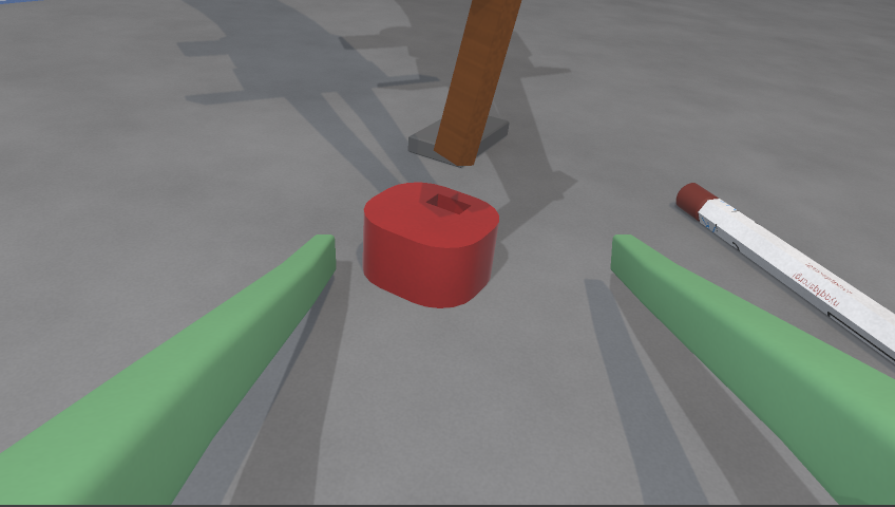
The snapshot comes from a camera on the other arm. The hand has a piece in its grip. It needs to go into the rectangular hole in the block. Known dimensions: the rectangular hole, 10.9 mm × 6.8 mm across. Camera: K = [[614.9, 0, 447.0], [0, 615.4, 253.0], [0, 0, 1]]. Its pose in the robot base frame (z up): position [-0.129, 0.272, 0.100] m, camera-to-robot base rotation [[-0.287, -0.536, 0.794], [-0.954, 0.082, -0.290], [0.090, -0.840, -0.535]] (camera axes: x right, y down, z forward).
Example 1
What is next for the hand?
Swing the piece's top 9 deg to the left and 6 deg toward the viewer, pivoting on its bottom. Turn it 21 deg anticlockwise, as seen from its top. Move the piece 0.010 m away from the viewer. Then slide it straight in.
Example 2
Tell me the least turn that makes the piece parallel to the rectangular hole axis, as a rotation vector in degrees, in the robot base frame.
[-11, -3, 0]
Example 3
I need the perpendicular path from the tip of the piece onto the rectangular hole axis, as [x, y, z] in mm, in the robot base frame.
[9.6, -3.4, 0.0]
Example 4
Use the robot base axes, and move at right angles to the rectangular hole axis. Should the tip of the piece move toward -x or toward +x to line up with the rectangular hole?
+x
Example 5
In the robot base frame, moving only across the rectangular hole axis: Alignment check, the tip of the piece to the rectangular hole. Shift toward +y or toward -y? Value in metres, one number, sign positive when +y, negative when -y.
-0.003
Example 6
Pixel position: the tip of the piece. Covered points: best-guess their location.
(453, 157)
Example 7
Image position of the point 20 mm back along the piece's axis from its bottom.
(475, 77)
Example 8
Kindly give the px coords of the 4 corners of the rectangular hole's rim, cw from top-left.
(425, 202), (438, 193), (471, 205), (459, 214)
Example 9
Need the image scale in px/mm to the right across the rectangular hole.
3.6
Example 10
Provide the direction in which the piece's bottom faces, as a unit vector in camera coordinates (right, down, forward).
[-0.25, 0.87, 0.43]
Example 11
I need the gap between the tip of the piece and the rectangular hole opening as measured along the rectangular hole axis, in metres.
0.018
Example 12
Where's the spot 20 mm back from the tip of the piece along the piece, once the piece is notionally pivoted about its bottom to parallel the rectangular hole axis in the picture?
(461, 77)
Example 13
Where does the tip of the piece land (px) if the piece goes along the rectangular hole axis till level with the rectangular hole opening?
(446, 221)
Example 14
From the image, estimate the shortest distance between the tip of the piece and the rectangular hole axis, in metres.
0.010
